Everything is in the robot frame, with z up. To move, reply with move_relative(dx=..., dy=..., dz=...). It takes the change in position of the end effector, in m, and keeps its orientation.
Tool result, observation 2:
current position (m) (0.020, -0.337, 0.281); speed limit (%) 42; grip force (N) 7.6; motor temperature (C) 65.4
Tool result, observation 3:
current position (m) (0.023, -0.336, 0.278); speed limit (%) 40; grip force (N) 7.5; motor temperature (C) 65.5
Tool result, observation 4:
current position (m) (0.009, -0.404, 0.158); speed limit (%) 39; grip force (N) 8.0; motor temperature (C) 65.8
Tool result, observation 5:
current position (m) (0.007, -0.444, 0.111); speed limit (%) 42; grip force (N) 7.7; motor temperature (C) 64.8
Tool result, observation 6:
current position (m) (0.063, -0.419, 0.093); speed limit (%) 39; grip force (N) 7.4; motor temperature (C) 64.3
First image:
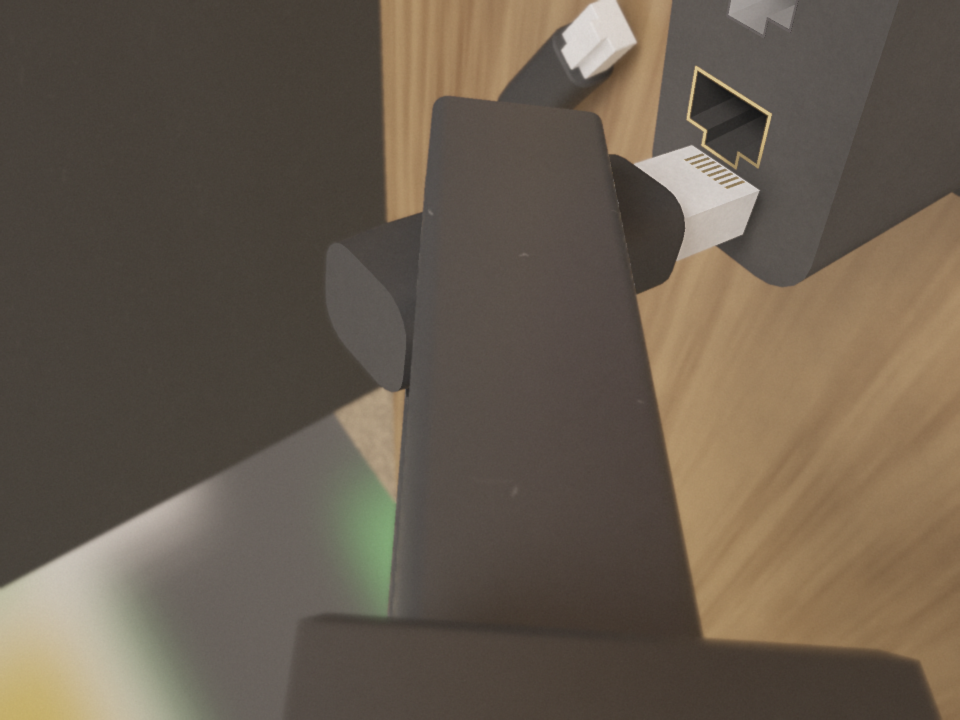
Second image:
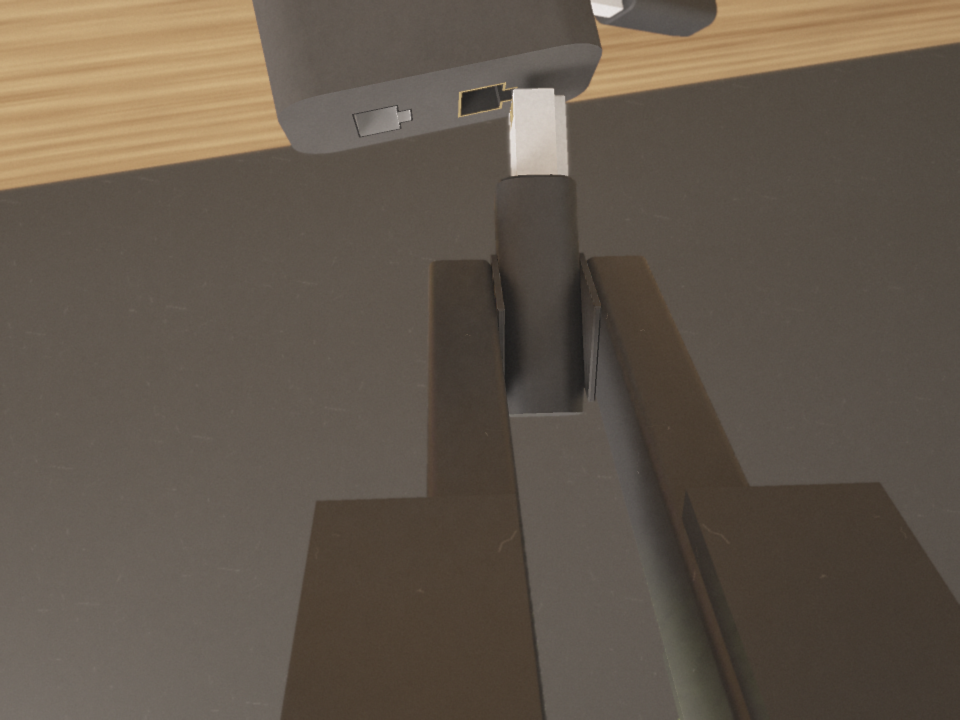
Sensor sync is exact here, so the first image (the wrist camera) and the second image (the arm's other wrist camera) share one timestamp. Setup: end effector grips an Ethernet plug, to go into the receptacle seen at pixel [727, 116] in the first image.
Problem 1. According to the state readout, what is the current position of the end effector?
(0.063, -0.419, 0.093)
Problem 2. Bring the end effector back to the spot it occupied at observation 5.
move_relative(dx=-0.056, dy=-0.025, dz=0.018)
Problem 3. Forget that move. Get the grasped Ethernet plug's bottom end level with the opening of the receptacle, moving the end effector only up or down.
move_relative(dx=0.000, dy=0.000, dz=-0.003)
